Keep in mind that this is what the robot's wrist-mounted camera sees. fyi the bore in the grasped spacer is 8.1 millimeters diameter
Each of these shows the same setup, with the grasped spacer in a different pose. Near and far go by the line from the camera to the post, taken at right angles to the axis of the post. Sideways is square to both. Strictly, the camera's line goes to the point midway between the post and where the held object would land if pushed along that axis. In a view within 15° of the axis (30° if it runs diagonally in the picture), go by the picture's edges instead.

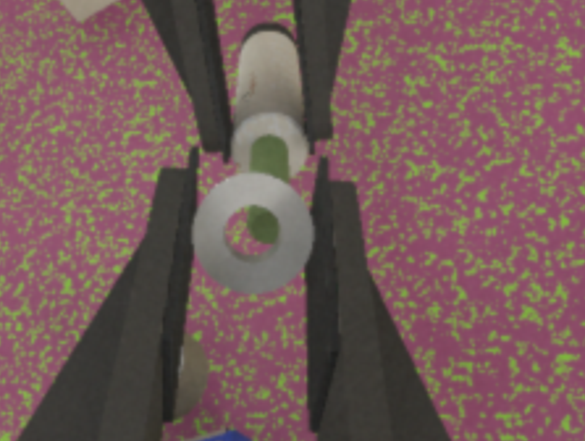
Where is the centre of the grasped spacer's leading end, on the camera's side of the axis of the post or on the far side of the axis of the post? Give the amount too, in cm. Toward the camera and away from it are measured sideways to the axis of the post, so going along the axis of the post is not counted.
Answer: 0.2 cm to the camera's side
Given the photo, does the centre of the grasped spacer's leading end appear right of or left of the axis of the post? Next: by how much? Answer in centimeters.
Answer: 0.3 cm left
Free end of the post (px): [269, 227]

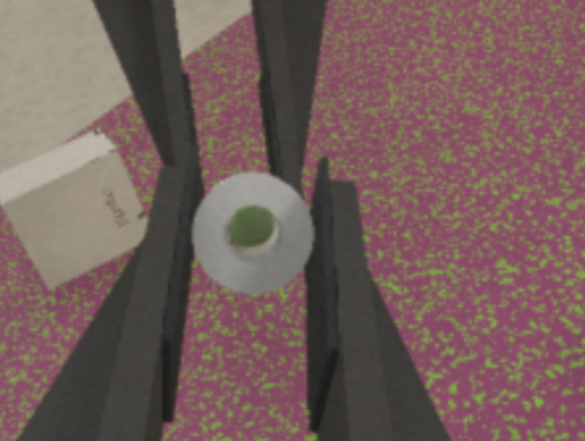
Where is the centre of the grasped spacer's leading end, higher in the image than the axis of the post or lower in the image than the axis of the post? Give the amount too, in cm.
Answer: 0.1 cm lower
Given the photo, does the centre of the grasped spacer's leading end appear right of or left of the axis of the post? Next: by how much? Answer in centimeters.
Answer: 0.1 cm left
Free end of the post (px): [253, 224]

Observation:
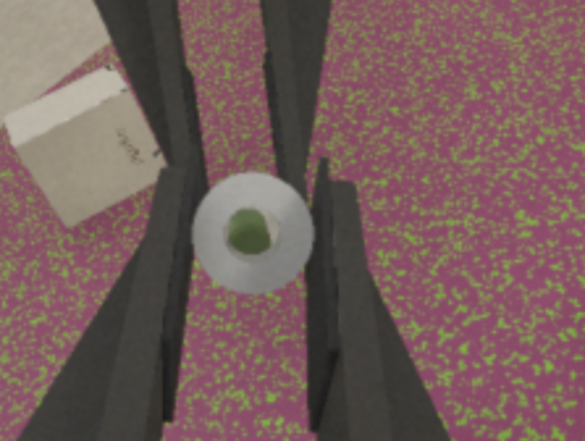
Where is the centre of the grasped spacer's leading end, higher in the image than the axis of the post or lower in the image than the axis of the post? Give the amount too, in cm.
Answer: 0.4 cm higher
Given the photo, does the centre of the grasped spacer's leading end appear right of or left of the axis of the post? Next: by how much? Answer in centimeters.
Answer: 0.0 cm
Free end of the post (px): [249, 246]

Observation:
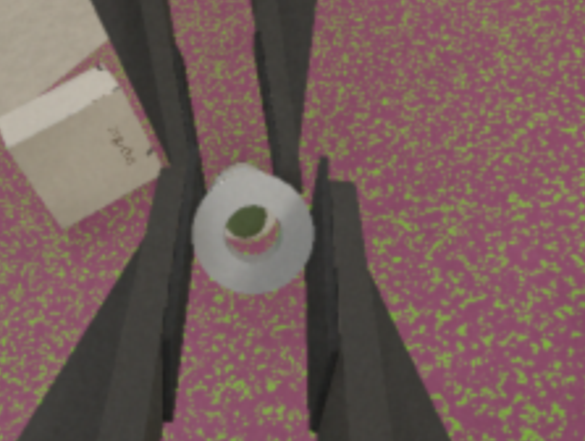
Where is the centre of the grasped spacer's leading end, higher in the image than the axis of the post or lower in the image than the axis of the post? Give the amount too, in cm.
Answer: 0.1 cm lower
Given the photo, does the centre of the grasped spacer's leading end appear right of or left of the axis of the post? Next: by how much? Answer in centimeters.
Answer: 0.1 cm right
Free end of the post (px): [244, 216]

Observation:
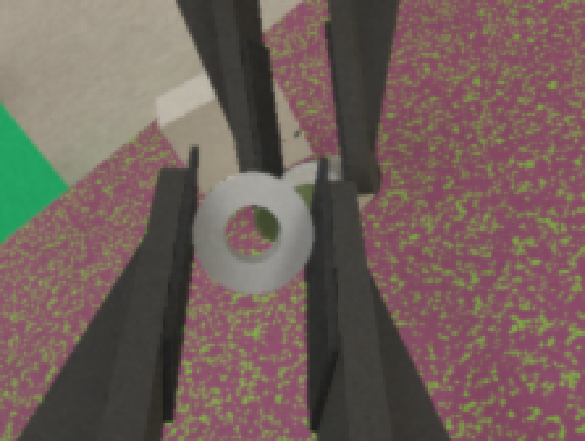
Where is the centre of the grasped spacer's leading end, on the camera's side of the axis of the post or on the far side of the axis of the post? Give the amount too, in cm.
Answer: 0.2 cm to the far side
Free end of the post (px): [274, 219]

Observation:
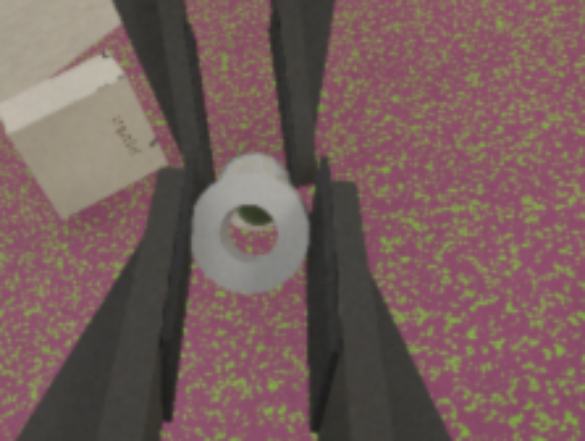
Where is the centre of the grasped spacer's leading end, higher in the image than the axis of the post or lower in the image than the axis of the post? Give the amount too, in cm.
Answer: 0.4 cm lower
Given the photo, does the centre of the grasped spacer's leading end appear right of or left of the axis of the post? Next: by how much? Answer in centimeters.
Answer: 0.1 cm left
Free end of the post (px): [259, 203]

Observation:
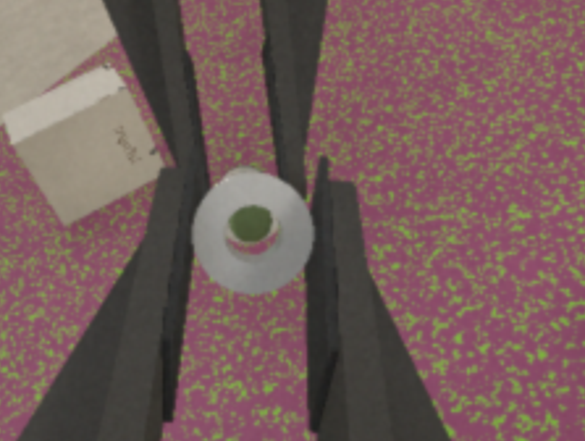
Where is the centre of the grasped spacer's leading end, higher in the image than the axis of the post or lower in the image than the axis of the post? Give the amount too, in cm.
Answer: 0.0 cm
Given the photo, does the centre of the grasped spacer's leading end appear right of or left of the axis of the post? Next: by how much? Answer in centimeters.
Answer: 0.0 cm
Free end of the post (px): [250, 221]

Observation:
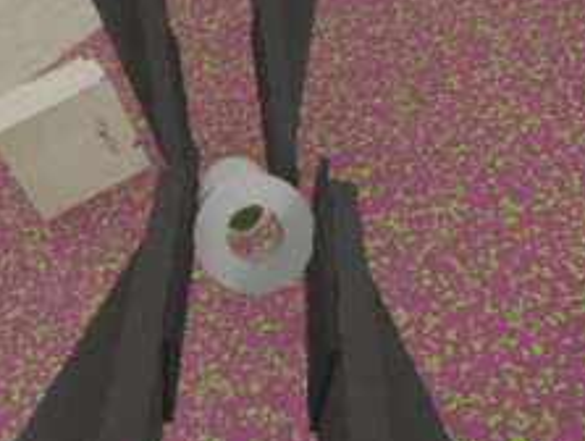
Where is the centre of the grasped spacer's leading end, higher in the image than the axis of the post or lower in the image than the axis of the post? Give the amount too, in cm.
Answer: 0.3 cm lower
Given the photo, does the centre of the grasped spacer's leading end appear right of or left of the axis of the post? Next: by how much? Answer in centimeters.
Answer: 0.1 cm right
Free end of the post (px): [240, 208]
